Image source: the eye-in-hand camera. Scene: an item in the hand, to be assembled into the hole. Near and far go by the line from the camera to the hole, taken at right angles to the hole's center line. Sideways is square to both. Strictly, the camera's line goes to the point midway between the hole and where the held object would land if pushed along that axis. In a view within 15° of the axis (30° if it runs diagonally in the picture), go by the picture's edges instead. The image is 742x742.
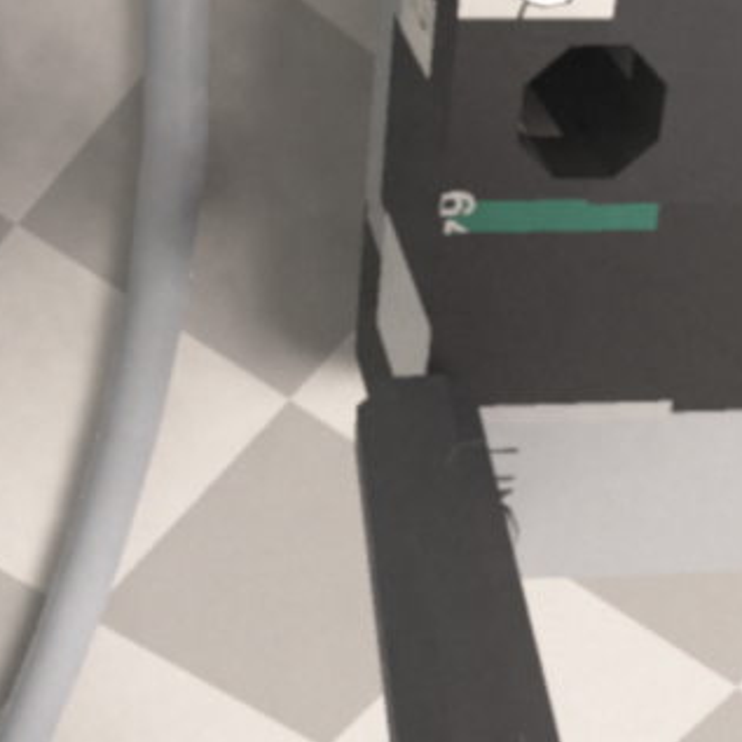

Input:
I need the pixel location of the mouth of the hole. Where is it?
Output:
(592, 113)
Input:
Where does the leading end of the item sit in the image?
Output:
(416, 426)
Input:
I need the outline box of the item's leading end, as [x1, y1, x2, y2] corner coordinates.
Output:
[354, 374, 478, 476]
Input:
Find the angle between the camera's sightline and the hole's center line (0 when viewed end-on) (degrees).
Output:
30°
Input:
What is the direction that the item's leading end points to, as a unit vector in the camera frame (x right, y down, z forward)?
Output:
[-0.02, -0.39, 0.92]
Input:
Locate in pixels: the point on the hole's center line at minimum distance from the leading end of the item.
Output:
(605, 131)
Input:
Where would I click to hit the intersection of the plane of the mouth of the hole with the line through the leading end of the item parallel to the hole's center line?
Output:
(408, 402)
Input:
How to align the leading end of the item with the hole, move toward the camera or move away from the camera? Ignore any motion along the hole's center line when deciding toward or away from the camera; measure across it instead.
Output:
Toward
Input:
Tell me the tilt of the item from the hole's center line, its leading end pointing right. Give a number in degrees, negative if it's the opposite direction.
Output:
5
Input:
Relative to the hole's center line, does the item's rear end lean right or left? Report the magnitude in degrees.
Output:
Left, 5°
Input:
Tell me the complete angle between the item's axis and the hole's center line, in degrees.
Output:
5°
